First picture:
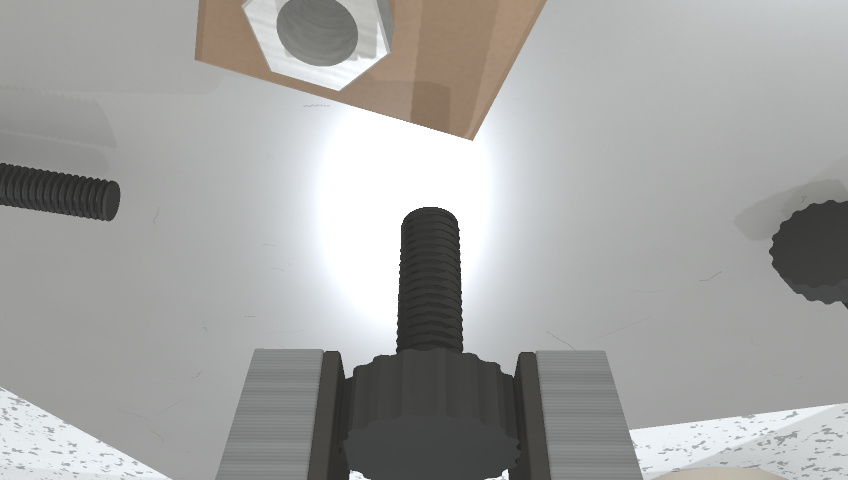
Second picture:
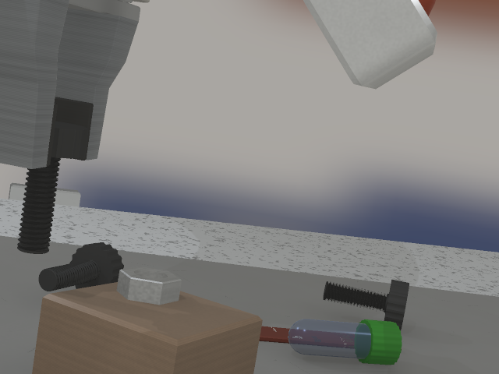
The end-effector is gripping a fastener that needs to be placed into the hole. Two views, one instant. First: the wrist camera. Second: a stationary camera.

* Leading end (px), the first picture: [430, 224]
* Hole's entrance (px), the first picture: [317, 31]
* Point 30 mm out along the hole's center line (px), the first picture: [274, 192]
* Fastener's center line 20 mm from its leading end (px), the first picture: [429, 324]
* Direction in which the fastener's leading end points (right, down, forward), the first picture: [0.01, -0.76, 0.65]
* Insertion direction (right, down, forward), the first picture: [0.04, -0.76, 0.65]
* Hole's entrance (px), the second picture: [150, 274]
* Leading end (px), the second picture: [32, 250]
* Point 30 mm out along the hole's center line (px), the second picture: [164, 182]
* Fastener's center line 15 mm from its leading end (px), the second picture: [38, 203]
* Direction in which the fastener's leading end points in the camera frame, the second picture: [-0.16, 0.98, 0.13]
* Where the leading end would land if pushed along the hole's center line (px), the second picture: [31, 260]
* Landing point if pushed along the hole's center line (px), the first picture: [430, 209]

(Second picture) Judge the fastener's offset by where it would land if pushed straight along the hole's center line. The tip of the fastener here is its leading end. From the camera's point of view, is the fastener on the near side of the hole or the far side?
The near side.

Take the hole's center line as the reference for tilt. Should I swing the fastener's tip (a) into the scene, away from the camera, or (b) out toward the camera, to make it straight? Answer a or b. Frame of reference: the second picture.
b

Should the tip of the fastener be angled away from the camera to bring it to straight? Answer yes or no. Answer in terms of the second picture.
no
